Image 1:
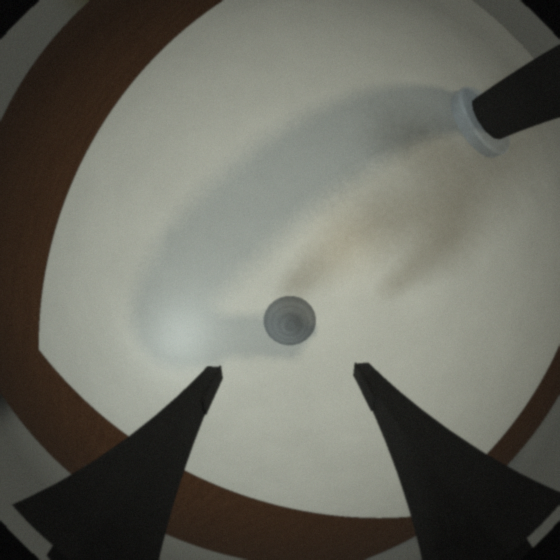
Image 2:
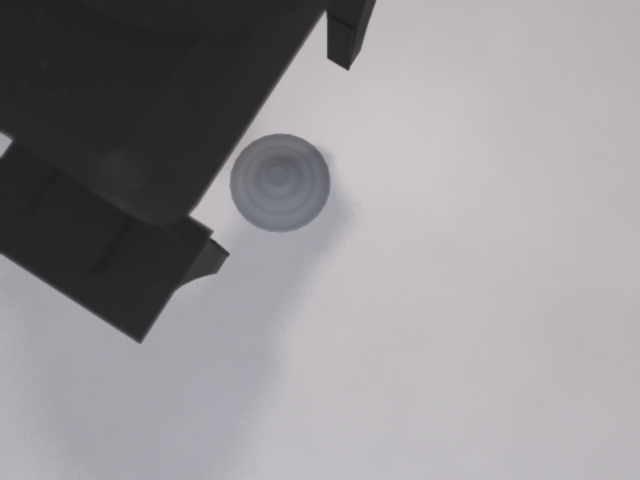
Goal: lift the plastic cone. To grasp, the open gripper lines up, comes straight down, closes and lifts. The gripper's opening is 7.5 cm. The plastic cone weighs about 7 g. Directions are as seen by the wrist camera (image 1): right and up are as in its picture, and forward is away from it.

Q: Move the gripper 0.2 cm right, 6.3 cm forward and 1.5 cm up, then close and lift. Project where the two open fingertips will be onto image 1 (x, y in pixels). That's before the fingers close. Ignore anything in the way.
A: [241, 326] and [333, 323]

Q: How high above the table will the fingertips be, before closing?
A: 0.7 cm

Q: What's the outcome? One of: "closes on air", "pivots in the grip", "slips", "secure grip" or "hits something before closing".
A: slips
